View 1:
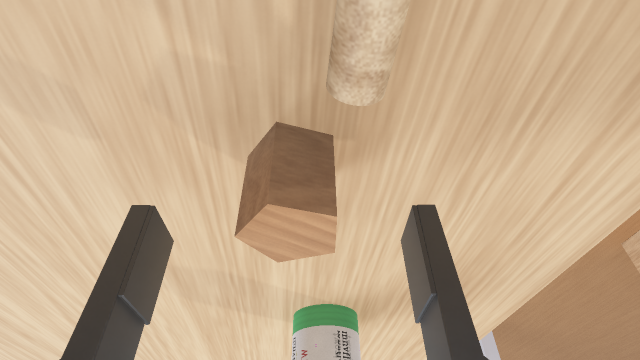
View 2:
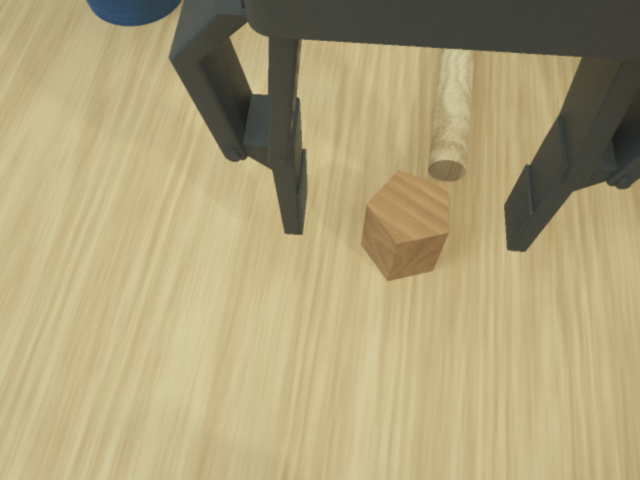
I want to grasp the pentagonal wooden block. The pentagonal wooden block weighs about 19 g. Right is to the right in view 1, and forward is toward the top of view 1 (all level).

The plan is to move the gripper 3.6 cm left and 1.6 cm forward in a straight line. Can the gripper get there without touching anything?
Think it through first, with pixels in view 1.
Path of the gripper's tip: (286, 223) to (171, 196)
Height above the table: 3.1 cm to 3.1 cm
After 2.8 cm, a finger hits the pentagonal wooden block at (335, 240).
Answer: No
